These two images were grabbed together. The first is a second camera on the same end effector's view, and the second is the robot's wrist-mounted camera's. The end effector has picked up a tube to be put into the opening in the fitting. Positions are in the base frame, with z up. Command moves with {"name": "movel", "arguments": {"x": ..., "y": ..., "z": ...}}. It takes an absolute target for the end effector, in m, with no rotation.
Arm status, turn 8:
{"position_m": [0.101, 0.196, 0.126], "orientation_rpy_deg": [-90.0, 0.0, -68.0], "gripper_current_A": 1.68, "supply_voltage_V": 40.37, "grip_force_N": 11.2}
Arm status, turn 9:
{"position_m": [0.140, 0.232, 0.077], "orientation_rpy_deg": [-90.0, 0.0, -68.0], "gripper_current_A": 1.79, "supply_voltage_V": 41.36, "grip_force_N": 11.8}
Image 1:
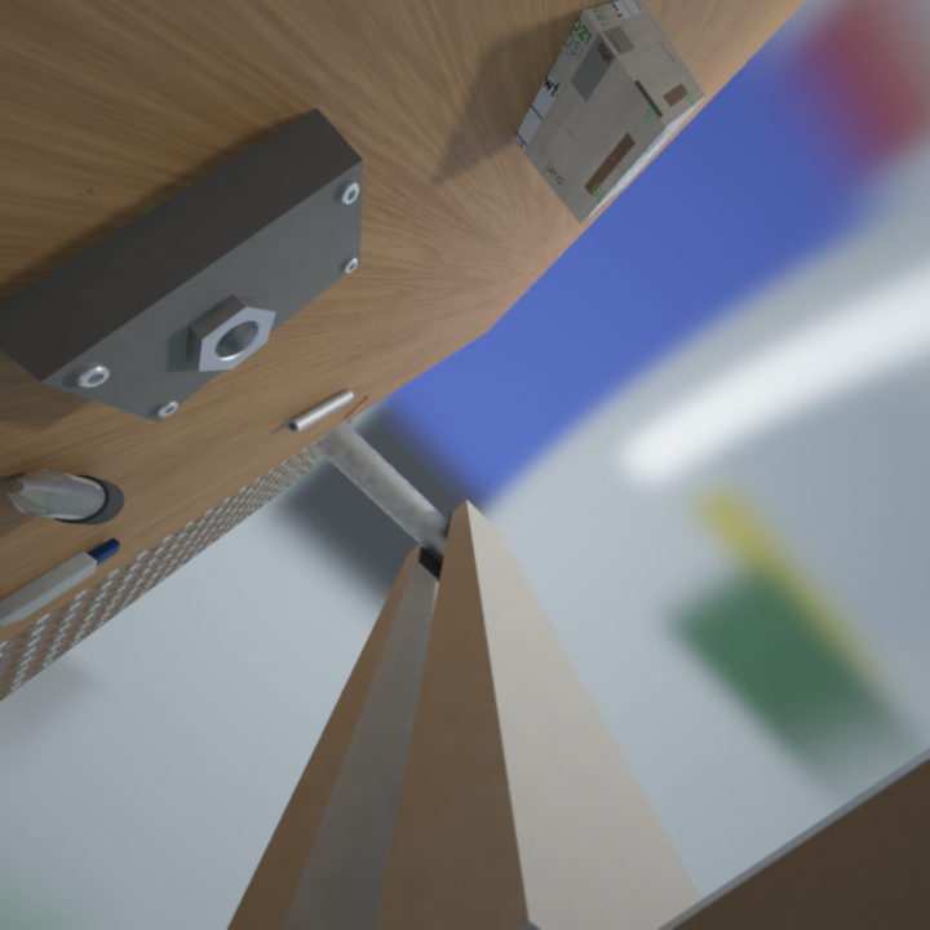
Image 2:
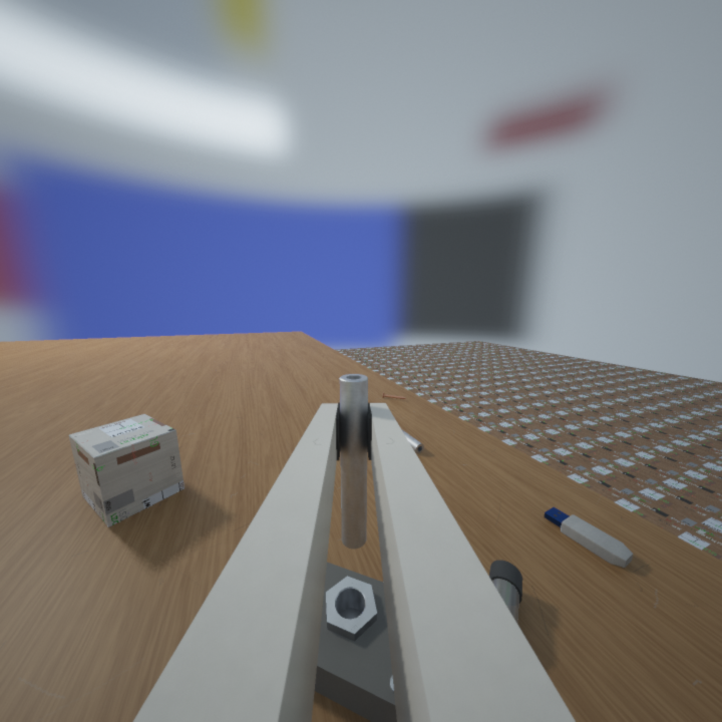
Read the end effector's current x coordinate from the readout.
0.140 m
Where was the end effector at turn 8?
[0.101, 0.196, 0.126]
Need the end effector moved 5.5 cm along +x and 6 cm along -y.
{"name": "movel", "arguments": {"x": 0.195, "y": 0.172, "z": 0.077}}
